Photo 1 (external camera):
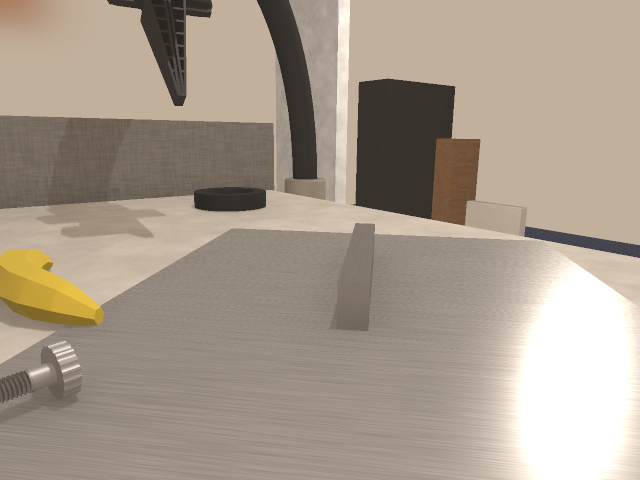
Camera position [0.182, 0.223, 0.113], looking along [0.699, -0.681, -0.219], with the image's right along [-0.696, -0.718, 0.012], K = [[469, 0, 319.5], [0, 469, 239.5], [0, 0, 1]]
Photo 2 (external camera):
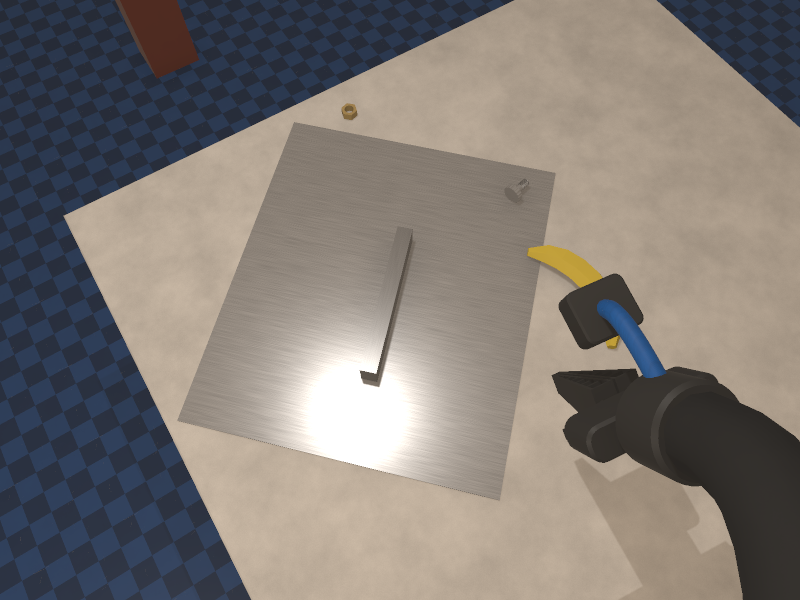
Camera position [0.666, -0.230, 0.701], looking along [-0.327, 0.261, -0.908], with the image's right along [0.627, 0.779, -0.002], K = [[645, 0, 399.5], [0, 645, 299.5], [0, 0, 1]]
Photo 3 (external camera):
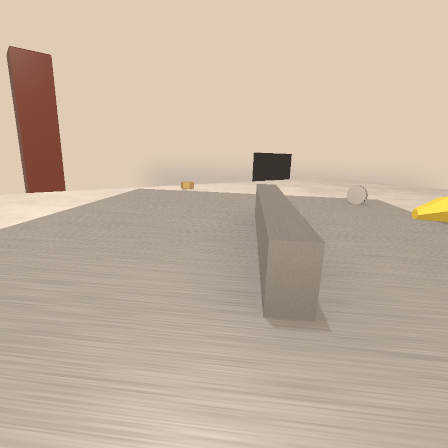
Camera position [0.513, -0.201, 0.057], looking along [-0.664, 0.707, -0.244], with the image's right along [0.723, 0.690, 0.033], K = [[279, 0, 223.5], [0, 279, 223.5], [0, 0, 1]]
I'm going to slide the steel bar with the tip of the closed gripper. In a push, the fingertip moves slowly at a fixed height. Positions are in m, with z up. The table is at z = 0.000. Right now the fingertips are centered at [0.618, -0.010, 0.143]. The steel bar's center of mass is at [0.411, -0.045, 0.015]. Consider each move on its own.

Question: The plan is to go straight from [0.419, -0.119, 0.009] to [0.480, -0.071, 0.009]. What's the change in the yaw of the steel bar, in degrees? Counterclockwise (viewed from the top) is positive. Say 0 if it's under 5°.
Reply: 31

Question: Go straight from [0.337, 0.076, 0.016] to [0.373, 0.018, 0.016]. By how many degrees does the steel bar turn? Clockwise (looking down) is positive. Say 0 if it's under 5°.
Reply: 0

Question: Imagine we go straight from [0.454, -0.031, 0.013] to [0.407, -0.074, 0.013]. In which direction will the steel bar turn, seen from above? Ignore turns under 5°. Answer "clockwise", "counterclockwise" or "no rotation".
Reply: clockwise
